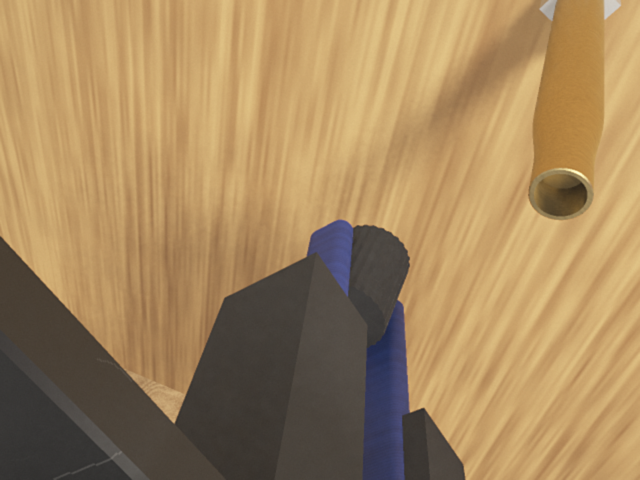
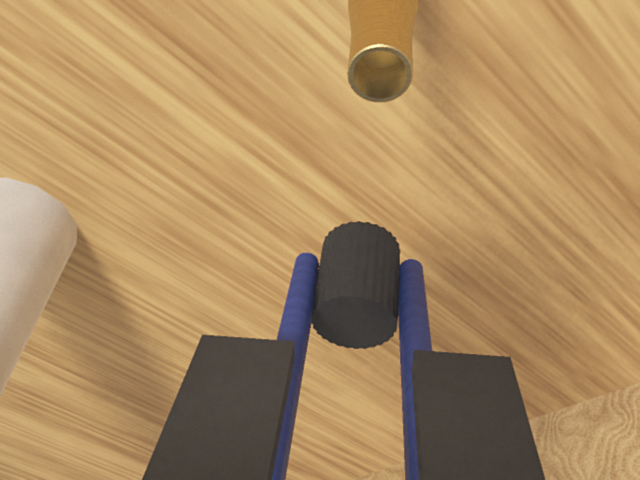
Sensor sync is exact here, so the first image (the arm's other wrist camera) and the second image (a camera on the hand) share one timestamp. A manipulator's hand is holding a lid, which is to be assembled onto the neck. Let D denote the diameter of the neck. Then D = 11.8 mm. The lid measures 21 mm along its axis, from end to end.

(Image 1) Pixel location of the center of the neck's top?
(560, 195)

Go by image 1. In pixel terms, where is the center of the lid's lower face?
(372, 257)

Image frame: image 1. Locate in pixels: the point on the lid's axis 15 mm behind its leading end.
(352, 299)

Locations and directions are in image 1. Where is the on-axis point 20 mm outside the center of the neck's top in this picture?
(553, 258)

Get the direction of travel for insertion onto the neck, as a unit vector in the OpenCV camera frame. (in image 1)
[0.34, -0.58, 0.74]

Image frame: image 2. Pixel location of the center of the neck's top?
(379, 75)

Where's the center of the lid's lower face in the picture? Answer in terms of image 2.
(361, 249)

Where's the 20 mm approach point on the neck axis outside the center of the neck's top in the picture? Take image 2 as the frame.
(377, 143)

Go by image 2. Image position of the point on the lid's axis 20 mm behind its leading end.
(354, 321)

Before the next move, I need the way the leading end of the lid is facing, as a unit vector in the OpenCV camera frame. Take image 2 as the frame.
[0.12, -0.71, 0.70]

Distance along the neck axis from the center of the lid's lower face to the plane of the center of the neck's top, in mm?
4 mm

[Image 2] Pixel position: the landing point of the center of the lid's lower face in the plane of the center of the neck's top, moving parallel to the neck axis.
(362, 235)

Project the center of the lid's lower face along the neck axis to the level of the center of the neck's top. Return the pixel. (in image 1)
(377, 245)

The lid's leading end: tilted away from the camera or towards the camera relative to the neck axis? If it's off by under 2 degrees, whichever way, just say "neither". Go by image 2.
neither

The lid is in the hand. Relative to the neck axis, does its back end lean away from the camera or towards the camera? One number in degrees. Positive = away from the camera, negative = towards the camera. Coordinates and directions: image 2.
-1

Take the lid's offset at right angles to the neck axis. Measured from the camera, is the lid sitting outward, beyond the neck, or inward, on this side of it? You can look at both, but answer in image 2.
Outward

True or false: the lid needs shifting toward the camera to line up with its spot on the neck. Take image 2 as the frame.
True

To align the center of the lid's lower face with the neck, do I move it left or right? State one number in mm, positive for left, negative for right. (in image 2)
-2

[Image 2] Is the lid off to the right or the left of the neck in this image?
The left

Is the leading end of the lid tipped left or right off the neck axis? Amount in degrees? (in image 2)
right, 2 degrees

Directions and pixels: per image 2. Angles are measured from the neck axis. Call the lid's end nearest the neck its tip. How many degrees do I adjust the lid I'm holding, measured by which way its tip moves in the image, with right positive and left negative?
-2°
